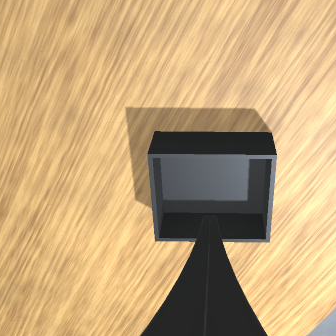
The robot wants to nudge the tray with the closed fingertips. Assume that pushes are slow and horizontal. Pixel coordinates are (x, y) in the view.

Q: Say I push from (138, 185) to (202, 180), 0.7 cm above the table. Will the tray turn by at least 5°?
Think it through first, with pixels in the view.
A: In the view, it goes mostly right.
The center of mass is at (212, 184). Projected to the push's height, it's at (213, 179).
The push's line passes through the center of mass.
Pushing right, through the center of mass, slides it with almost no turn.
Answer: No
